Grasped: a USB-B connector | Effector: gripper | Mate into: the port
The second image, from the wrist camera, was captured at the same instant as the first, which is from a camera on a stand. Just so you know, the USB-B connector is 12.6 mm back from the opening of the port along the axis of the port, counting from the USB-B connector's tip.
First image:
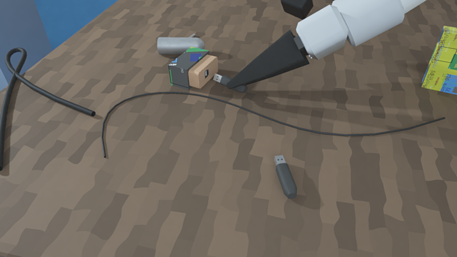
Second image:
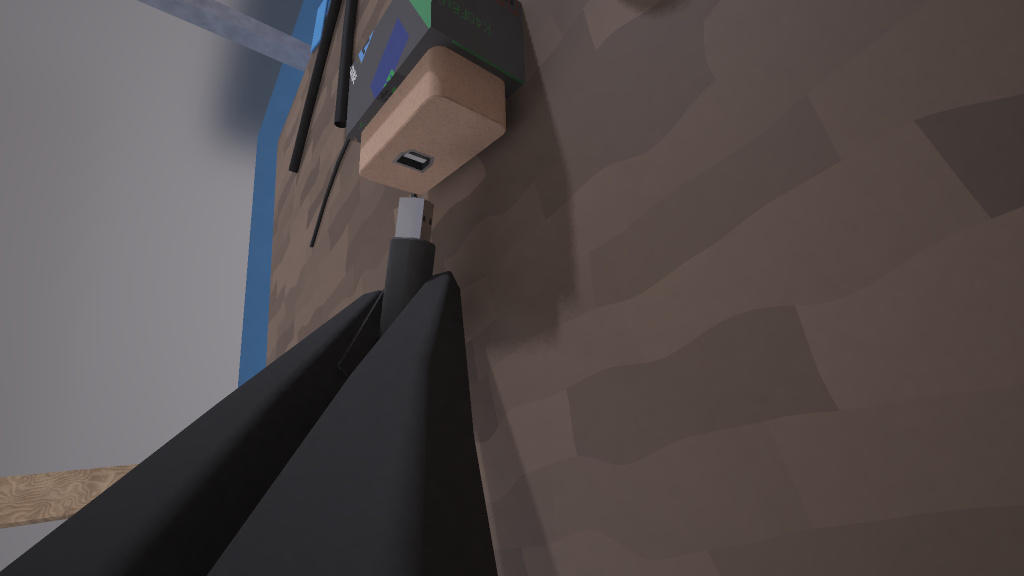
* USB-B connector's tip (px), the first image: (215, 76)
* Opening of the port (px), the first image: (206, 73)
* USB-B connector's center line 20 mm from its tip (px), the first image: (228, 82)
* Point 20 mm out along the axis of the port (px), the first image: (220, 77)
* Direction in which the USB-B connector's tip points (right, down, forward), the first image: [-0.78, -0.40, 0.49]
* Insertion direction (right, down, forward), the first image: [-0.89, -0.29, 0.36]
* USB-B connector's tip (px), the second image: (418, 201)
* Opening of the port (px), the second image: (415, 160)
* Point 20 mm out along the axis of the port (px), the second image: (413, 223)
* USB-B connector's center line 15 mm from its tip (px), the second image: (412, 251)
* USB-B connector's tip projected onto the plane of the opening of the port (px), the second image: (419, 162)
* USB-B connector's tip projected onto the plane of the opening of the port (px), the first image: (206, 74)
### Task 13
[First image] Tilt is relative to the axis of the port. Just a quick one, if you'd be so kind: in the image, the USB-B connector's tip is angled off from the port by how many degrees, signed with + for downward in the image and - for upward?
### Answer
-7°
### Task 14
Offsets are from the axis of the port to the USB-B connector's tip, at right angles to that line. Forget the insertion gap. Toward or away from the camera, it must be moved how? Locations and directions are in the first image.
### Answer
Toward the camera
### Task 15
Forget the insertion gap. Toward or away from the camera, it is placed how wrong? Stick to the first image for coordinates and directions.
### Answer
Too far away from the camera
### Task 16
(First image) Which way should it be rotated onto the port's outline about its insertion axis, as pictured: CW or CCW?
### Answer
CCW
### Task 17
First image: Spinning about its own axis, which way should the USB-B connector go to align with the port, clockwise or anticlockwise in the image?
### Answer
It should go anticlockwise.
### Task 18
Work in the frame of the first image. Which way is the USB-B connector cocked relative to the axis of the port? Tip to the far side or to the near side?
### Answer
Far side
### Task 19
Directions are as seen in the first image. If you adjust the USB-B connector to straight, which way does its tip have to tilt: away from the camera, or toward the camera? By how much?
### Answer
Toward the camera, 9 degrees
